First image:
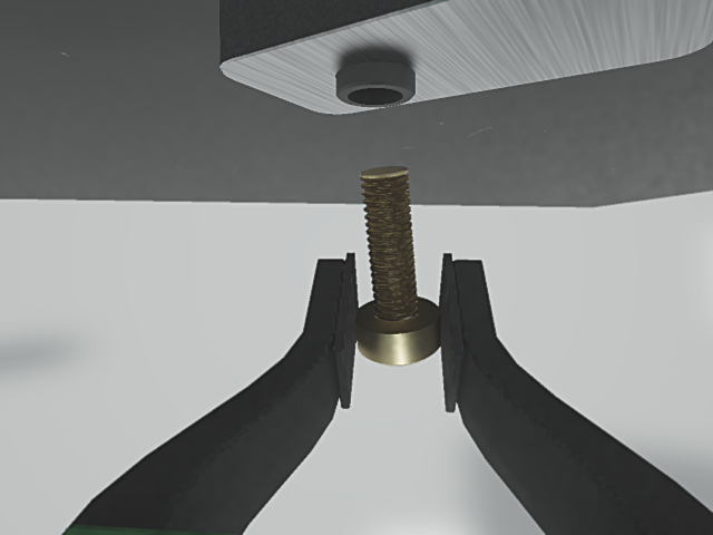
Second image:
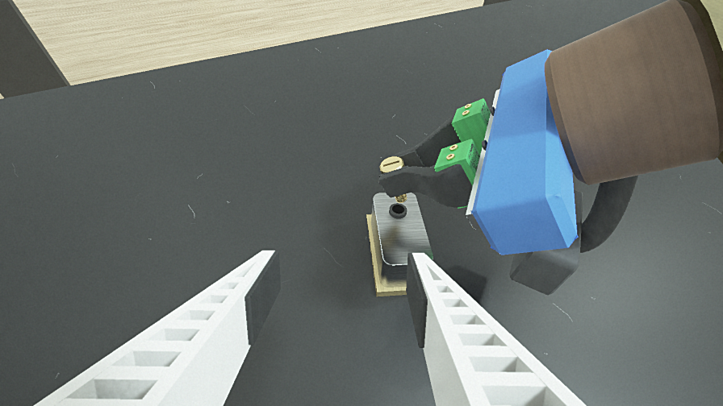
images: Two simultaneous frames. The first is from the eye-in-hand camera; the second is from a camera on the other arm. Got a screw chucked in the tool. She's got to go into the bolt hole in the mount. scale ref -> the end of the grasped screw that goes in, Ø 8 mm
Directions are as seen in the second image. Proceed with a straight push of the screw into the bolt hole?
Not yet. Swing the screw's rear end 19° right, pivoting on its tip. Move the screw 1.1 mm left and 1.7 mm away from the camera. Then slide it straight in.
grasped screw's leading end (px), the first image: [383, 170]
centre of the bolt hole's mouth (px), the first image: [375, 96]
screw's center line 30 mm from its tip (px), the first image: [398, 337]
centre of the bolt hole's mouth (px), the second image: [398, 209]
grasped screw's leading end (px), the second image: [401, 199]
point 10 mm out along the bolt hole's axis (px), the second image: [400, 199]
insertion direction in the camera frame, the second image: [-0.05, 0.70, 0.71]
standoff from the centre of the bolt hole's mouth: 11.8 mm
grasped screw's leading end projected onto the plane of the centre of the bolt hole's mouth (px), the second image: [399, 211]
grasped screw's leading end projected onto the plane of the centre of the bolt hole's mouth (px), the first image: [384, 94]
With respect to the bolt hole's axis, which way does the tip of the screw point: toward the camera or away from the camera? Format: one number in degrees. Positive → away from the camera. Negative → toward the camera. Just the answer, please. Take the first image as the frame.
-18
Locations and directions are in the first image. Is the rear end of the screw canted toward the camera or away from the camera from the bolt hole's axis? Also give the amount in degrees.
away, 18°
